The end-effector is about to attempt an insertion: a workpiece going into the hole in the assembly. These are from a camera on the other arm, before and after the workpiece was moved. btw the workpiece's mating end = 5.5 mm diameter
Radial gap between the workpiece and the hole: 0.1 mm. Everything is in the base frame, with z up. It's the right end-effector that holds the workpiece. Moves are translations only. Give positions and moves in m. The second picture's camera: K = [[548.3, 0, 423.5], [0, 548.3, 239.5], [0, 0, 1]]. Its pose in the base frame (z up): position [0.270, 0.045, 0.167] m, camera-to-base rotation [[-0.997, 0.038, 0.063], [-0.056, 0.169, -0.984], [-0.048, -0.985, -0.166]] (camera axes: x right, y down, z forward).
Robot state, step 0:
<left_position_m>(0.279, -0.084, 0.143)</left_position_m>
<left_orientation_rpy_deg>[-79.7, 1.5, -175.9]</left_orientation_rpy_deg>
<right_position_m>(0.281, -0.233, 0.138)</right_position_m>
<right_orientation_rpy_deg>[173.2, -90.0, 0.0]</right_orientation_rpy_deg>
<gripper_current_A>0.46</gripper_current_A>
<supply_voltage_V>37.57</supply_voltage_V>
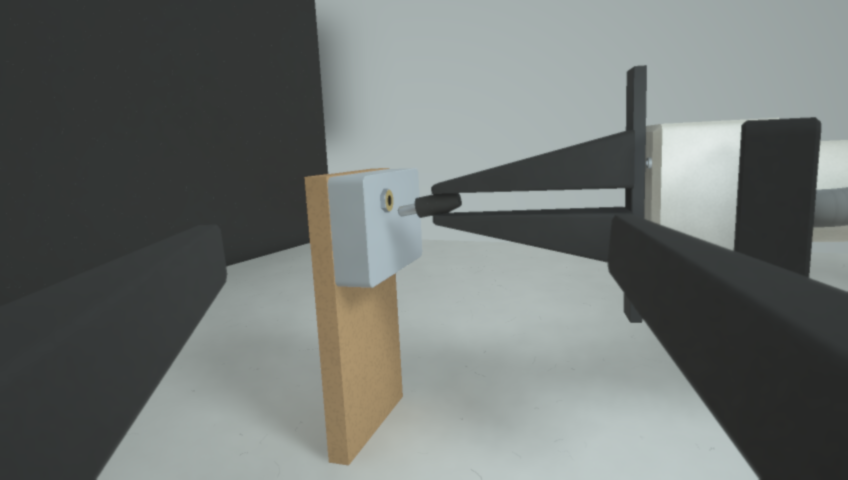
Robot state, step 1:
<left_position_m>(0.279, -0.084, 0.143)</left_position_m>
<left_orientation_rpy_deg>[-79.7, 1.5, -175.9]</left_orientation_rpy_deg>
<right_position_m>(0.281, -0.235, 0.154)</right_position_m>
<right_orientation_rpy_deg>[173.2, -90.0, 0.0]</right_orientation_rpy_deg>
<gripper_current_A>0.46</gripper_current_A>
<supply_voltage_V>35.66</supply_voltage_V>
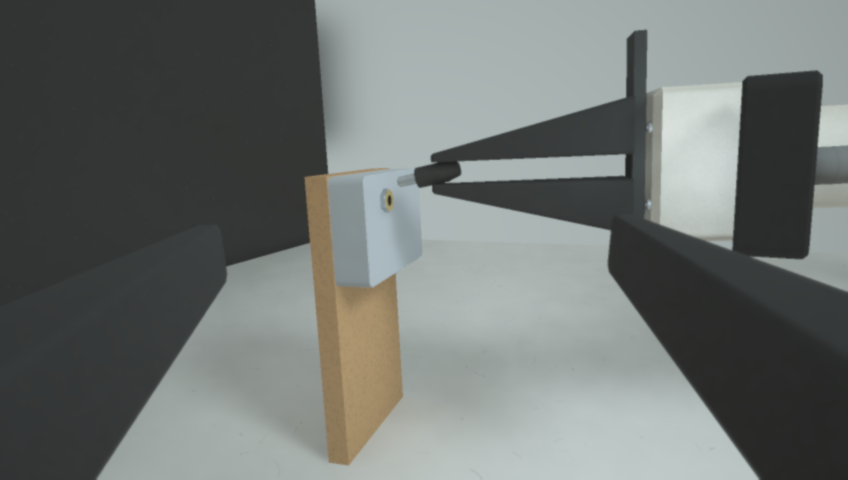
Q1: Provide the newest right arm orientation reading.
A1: [173.2, -90.0, 0.0]

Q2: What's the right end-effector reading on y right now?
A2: -0.235 m

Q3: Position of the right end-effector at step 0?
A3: (0.281, -0.233, 0.138)

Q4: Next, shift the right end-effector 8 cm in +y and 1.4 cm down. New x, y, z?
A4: (0.281, -0.155, 0.140)
